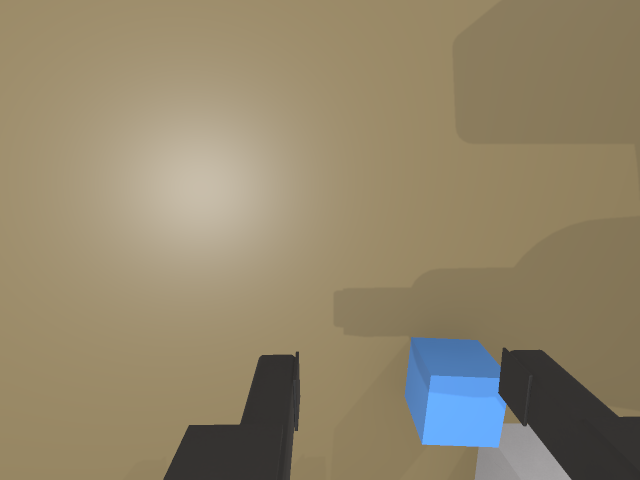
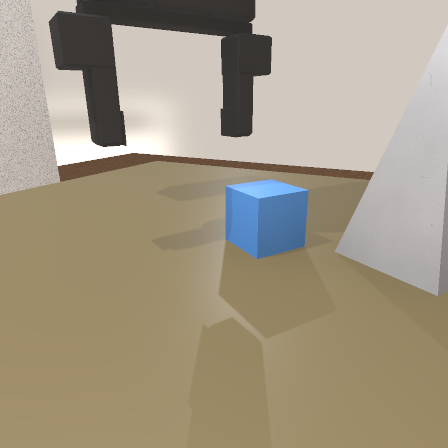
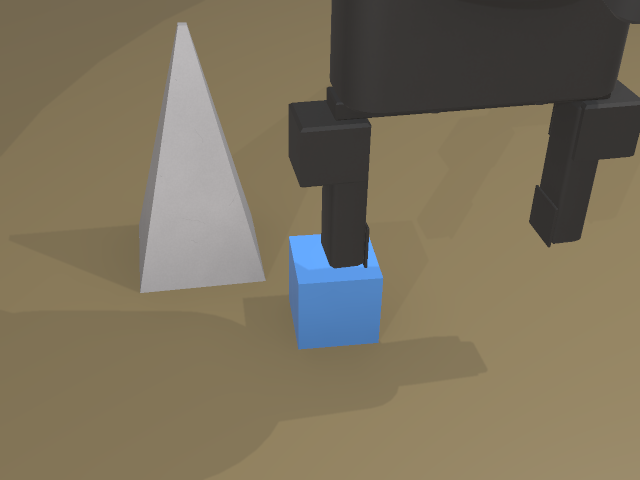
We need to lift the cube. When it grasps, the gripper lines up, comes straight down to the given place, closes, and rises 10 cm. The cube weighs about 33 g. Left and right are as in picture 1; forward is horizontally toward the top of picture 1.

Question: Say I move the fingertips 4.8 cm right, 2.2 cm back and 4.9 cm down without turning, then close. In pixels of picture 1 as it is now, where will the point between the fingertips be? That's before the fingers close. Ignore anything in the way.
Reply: (477, 355)

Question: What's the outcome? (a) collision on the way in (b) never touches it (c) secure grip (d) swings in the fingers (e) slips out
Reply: c
